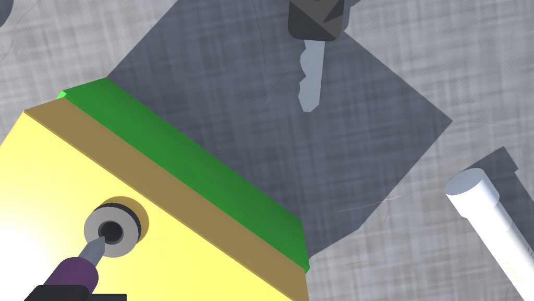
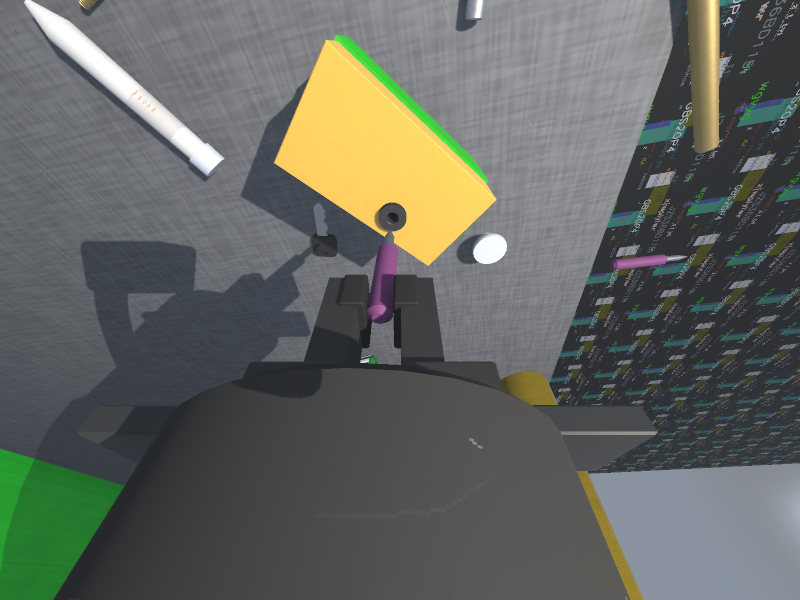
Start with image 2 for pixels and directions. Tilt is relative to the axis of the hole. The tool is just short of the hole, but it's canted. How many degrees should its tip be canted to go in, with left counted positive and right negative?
+2.1°

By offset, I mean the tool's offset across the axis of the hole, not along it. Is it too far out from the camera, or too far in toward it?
Too far out from the camera, 2.2 mm.

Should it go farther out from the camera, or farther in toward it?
Farther in toward the camera, 2.2 mm.

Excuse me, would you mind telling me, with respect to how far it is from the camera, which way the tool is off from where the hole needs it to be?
Too far from the camera

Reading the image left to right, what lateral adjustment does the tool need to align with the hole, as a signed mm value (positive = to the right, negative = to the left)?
+0.7 mm

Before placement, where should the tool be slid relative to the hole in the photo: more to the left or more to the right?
It should be slid more to the right.

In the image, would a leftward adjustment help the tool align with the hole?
No
